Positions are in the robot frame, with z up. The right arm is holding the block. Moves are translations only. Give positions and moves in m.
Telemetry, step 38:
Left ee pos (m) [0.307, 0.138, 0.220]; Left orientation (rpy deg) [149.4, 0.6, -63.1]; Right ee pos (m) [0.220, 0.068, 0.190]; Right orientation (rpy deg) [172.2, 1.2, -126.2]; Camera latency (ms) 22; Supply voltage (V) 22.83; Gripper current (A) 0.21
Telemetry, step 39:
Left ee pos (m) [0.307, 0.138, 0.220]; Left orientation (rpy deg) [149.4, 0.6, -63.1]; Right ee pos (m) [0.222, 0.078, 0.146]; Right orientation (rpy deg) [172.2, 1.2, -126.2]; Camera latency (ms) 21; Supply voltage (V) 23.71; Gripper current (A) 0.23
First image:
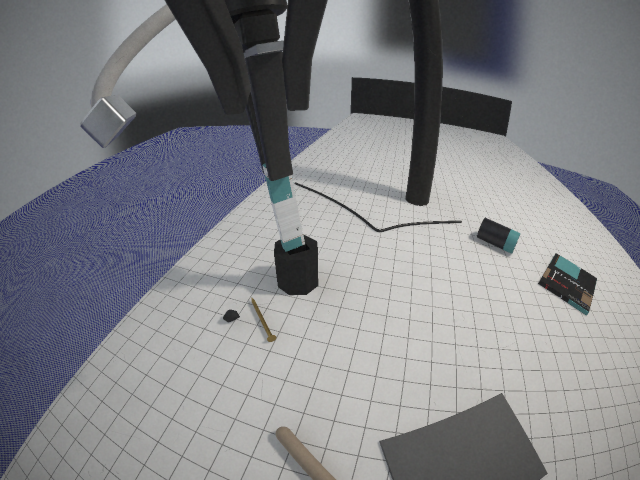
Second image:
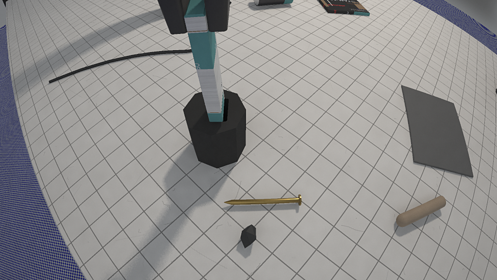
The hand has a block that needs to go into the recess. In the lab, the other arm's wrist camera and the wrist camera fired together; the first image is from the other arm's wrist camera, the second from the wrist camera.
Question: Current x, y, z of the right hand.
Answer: [0.222, 0.078, 0.146]
